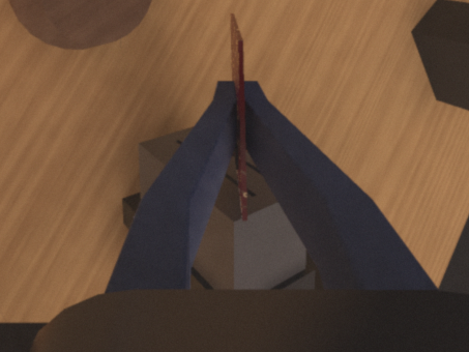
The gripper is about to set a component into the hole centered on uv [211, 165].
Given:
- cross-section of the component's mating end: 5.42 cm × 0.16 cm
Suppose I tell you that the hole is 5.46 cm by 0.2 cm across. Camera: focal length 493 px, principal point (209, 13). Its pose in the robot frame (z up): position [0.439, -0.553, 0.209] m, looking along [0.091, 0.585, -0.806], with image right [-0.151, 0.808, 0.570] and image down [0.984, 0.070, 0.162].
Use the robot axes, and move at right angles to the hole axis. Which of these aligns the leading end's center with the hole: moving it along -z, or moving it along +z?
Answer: -z
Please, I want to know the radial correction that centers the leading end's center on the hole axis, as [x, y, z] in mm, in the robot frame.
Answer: [0.1, -0.3, -18.0]
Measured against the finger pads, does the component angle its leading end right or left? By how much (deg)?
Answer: Right, 2.2°
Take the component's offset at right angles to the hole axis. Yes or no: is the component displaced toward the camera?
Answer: Yes
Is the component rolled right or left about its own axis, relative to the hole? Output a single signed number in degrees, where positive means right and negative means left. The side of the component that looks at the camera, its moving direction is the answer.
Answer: -34.5
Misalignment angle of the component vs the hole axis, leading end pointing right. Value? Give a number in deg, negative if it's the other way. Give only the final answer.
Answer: 1.3
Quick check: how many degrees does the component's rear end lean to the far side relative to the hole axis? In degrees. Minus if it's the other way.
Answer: 3.0
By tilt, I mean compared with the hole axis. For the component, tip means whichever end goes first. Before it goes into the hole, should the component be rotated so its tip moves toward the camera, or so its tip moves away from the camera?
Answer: It should be rotated so its tip moves away from the camera.
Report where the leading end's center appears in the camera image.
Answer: (239, 180)
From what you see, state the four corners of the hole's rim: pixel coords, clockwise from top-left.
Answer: (175, 141), (179, 140), (256, 194), (252, 196)
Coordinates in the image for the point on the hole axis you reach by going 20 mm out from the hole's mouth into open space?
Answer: (211, 119)
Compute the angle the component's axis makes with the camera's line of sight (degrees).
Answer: 62.5°
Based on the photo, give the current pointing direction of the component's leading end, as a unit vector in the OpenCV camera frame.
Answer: [0.03, 0.99, 0.15]
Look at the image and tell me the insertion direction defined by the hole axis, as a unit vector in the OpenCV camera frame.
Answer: [0.01, 0.98, 0.20]
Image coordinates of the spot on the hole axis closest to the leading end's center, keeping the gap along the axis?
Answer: (211, 161)
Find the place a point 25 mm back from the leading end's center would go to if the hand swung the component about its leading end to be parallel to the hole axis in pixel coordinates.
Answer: (239, 118)
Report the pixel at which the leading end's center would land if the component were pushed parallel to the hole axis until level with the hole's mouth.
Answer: (239, 184)
